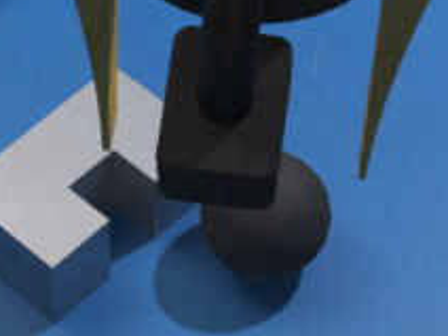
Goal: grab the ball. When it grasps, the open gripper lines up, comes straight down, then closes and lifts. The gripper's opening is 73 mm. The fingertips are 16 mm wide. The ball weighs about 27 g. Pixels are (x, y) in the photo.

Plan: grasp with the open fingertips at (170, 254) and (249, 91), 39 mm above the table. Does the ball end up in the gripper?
No
